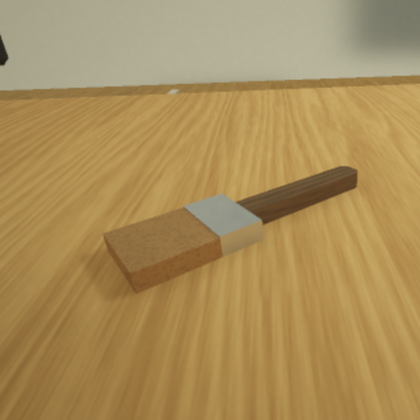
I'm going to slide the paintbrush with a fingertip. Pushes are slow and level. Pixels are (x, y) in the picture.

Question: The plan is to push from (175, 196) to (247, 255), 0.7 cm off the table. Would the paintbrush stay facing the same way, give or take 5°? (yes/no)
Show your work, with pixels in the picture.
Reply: In the picture, it goes mostly right.
The center of mass is at (235, 218).
The push's line passes below the center of mass.
Pushing right, below the center of mass, turns it counterclockwise.
Answer: no
